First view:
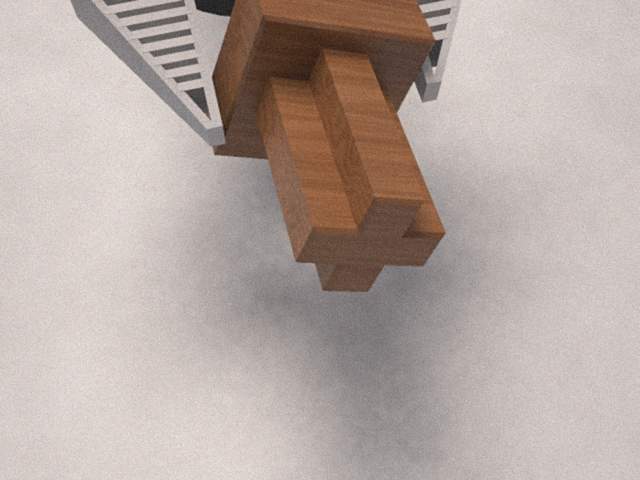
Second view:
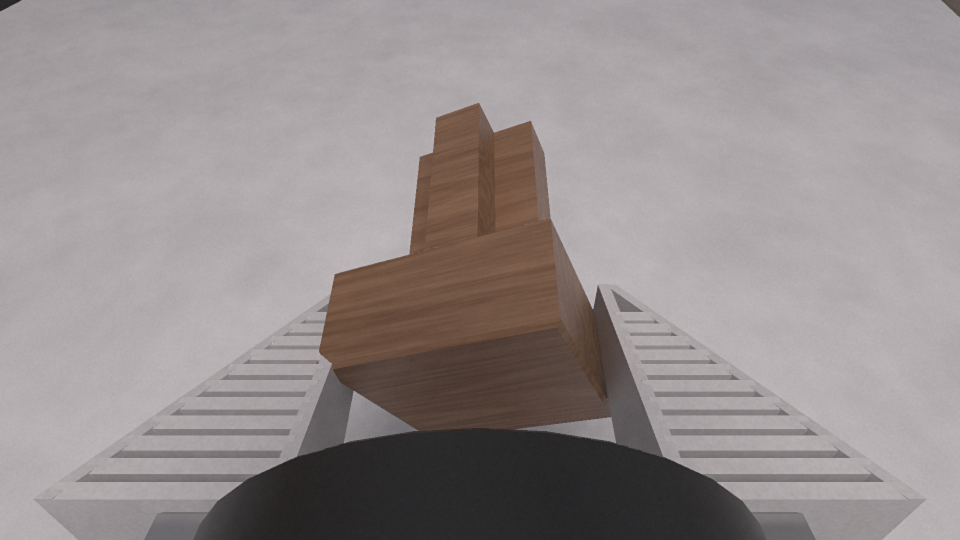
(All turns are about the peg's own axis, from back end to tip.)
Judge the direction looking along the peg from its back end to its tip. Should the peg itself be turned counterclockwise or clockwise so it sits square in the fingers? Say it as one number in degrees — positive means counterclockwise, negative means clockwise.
-22.7
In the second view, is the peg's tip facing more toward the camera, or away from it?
Away
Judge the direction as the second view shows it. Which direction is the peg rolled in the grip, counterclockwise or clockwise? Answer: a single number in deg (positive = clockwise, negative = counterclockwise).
-22.7
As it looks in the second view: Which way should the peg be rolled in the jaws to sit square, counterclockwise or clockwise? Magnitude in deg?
Clockwise, 22.7°
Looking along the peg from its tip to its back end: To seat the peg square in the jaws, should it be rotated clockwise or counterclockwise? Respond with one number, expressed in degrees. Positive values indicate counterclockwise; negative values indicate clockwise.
22.7
